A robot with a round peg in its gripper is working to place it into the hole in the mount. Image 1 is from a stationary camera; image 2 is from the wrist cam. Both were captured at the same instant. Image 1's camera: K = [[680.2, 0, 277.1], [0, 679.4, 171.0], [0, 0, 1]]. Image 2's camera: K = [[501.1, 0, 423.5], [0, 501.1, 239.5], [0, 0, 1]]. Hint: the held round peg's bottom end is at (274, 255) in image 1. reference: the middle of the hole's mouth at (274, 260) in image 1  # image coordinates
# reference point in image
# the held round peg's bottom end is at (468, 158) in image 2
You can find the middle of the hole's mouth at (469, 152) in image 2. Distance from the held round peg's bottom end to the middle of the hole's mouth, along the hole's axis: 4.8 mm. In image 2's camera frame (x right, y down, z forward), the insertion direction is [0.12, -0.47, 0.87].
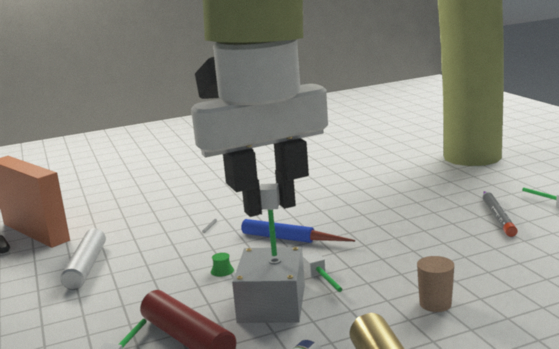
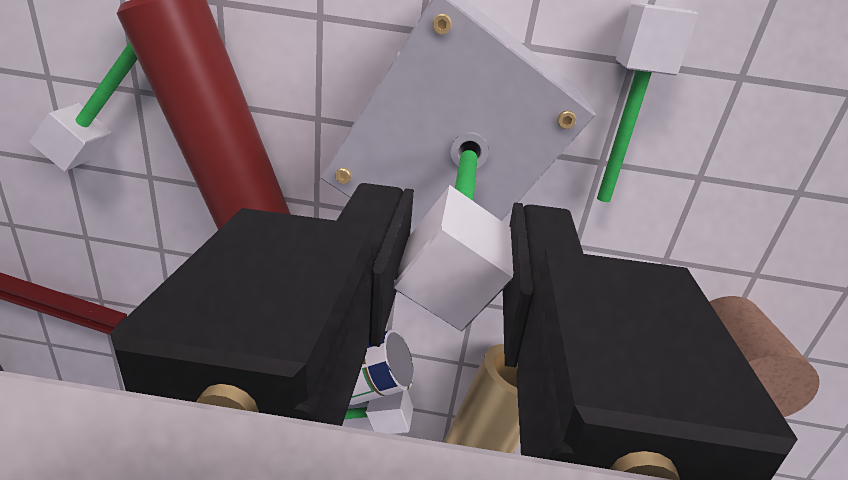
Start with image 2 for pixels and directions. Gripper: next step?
It's lined up and straight, so slide it straight in.
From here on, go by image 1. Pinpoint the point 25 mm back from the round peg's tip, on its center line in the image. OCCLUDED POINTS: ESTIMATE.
(272, 227)
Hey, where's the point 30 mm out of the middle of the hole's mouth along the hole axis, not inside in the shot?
(272, 227)
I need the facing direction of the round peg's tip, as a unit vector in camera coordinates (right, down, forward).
[0.08, 0.94, 0.33]
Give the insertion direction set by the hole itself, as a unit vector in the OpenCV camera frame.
[0.07, 0.94, 0.33]
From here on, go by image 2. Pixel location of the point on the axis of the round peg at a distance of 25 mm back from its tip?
(463, 194)
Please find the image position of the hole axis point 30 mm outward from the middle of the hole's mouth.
(464, 194)
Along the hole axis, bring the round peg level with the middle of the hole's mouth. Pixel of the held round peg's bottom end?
(469, 152)
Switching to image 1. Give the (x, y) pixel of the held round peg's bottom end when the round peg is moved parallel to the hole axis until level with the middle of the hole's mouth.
(274, 260)
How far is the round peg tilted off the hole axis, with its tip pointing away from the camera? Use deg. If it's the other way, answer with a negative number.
0
